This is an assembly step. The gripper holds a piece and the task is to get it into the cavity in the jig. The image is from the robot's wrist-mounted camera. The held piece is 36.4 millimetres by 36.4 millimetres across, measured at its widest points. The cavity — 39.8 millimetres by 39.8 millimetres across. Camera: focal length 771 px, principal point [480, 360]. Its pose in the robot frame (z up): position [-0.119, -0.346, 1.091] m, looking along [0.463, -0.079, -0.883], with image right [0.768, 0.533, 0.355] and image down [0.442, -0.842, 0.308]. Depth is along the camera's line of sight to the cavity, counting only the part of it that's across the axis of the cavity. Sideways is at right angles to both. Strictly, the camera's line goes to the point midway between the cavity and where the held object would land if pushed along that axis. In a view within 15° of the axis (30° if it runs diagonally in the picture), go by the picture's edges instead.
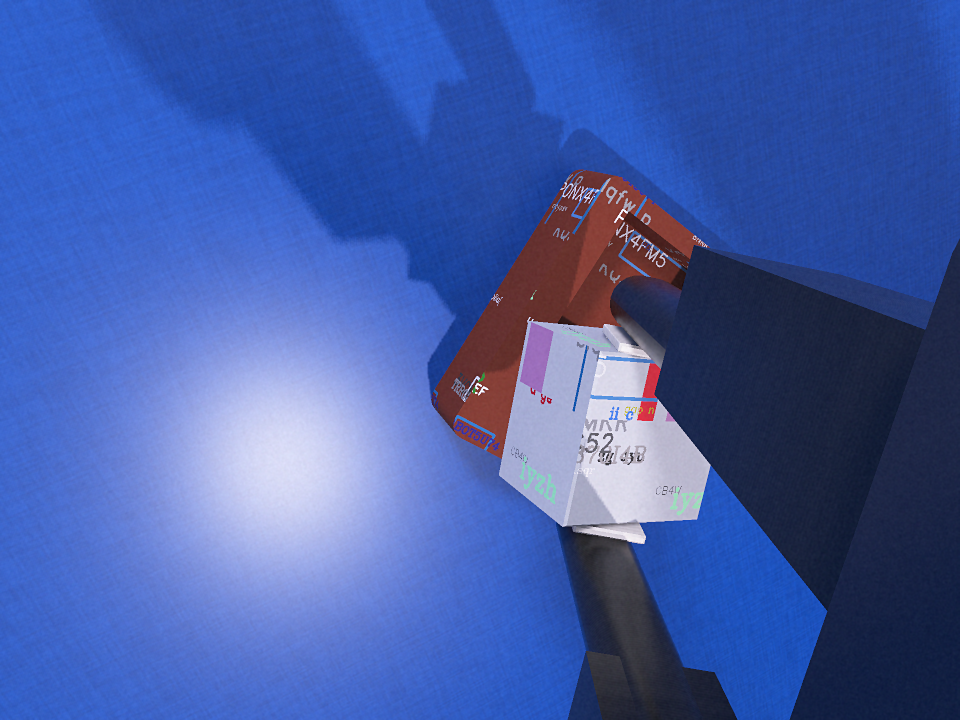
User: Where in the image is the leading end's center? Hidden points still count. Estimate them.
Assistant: [577, 401]
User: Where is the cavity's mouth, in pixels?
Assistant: [637, 305]
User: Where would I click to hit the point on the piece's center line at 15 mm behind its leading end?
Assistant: [615, 422]
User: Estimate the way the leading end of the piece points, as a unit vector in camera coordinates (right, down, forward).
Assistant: [-0.45, -0.26, 0.85]
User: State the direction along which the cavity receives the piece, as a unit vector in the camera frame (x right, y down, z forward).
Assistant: [-0.36, -0.31, 0.88]
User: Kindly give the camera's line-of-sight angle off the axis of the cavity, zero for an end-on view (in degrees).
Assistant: 36
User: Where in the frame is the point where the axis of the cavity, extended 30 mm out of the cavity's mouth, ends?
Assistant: [699, 333]
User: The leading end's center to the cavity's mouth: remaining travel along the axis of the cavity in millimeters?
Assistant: 38 mm
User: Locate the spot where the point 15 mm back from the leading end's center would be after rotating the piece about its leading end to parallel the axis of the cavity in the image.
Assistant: [609, 425]
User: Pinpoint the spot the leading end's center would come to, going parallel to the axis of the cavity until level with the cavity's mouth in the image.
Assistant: [514, 353]
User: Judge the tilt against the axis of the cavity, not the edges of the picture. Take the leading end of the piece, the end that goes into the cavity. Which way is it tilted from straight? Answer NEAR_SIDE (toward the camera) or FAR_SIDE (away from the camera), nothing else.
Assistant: NEAR_SIDE
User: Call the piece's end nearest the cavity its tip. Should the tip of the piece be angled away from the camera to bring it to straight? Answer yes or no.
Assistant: yes
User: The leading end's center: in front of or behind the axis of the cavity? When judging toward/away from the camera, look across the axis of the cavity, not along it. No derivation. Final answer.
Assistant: in front
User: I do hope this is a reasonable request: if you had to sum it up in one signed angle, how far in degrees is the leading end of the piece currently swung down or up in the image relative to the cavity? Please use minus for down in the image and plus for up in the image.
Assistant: -5°
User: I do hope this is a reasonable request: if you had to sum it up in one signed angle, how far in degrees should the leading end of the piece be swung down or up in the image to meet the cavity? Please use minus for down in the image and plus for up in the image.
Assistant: +5°
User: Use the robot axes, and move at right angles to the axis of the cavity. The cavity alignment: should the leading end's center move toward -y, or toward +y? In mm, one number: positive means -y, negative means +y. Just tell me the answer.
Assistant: -31
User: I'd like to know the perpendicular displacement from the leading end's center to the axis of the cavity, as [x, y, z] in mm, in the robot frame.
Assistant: [26.3, 30.6, 0.0]
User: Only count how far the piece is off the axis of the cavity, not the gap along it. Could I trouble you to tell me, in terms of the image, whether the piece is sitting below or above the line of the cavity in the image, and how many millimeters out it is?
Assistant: Below, 30 mm
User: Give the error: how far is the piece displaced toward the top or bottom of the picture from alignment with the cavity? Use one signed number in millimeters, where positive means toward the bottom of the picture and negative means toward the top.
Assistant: +30 mm
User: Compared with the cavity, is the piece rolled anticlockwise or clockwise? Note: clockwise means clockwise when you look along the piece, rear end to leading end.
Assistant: anticlockwise
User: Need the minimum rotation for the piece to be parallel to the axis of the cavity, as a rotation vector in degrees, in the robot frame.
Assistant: [5, -4, 0]
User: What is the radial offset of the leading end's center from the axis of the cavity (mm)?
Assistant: 40
